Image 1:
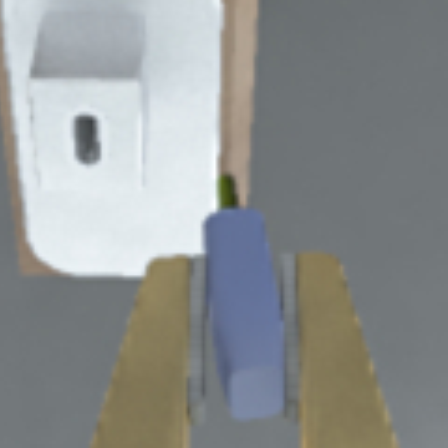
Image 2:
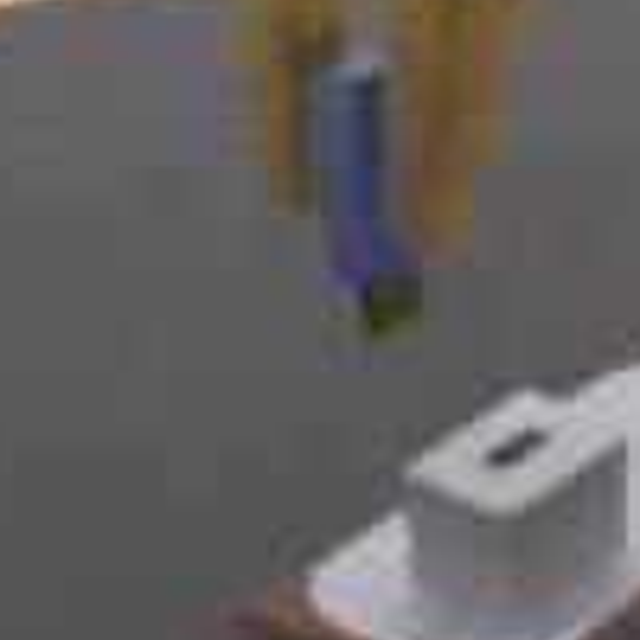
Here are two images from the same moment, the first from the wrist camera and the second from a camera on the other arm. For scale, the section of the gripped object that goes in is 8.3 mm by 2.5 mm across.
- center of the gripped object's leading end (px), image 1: (225, 196)
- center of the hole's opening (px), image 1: (86, 139)
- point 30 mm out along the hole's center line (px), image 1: (57, 339)
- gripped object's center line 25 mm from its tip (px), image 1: (253, 369)
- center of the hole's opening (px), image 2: (517, 448)
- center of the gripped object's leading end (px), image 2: (395, 323)
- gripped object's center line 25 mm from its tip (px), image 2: (360, 94)
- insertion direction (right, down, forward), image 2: [0.01, 0.73, 0.68]
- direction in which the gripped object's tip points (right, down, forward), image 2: [0.11, 0.77, 0.63]
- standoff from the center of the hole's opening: 7.4 mm
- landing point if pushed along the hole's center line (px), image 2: (398, 385)
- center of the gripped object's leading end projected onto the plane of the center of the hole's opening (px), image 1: (225, 153)

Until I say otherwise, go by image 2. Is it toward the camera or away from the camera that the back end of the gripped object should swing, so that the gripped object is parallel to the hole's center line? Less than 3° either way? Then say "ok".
toward

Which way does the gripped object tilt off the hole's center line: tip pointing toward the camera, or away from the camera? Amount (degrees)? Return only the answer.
toward, 4°

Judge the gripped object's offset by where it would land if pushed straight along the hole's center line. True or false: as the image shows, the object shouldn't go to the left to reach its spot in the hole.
True

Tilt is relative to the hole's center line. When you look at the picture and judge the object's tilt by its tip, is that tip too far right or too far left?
The tip is too far right.

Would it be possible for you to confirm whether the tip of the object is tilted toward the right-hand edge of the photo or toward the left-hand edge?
It is tilted toward the right-hand edge.

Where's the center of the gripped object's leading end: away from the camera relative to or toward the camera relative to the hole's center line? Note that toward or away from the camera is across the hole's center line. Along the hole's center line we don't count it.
away

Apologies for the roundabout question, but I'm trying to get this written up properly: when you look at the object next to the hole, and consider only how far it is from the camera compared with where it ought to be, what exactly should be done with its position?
Move it closer to the camera

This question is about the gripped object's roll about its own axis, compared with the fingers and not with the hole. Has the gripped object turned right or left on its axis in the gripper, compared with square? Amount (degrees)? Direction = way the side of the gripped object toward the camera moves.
0°

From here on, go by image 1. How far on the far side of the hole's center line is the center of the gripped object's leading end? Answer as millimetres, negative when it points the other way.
1.0

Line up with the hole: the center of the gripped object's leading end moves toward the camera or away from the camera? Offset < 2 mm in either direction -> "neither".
neither
